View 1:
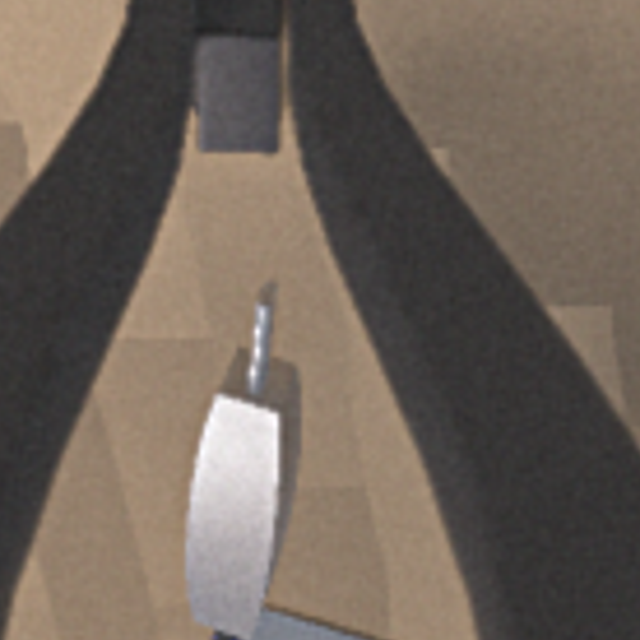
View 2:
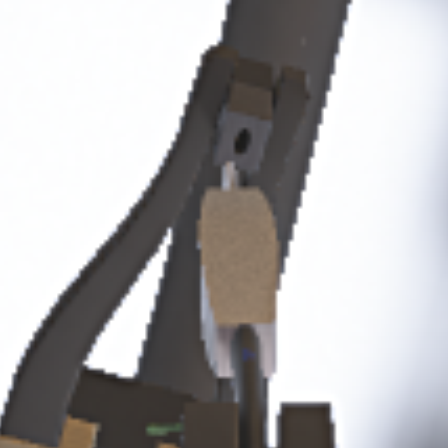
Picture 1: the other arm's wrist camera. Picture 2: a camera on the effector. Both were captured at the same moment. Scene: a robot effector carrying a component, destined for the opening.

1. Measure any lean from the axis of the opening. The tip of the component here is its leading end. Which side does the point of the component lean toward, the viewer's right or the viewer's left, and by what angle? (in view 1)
The viewer's right, 4.8°

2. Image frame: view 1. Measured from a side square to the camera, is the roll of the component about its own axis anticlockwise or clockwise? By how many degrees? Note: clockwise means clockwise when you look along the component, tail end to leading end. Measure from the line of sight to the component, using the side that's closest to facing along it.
Unclear from this view: probably between 0.0° and 39.0° anticlockwise. A closer look or another angle would help.

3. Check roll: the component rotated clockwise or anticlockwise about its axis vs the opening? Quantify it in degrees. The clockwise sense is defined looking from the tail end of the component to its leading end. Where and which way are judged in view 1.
Can't tell exactly from this view: probably between 8.0° clockwise and 30.0° anticlockwise. A closer look or another angle would help.

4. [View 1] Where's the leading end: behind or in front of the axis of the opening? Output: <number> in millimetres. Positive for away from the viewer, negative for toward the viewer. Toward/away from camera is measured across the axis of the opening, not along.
4.9

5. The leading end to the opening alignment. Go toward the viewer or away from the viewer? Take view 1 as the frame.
toward

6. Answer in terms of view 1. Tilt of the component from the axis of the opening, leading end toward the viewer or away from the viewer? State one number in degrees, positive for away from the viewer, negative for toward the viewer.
0.5
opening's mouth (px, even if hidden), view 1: (241, 121)
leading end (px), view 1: (267, 293)
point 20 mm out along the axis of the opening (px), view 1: (241, 302)
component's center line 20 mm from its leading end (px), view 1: (249, 450)
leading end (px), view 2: (229, 174)
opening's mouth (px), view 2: (242, 141)
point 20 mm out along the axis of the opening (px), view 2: (237, 200)
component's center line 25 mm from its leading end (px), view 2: (238, 270)
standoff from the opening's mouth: 23.5 mm
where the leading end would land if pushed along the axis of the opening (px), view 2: (236, 107)
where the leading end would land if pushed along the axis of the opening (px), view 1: (269, 86)

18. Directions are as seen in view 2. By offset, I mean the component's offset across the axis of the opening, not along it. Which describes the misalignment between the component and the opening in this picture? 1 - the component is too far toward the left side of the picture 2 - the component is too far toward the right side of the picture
1

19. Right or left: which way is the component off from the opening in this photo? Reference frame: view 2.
It's off to the left.
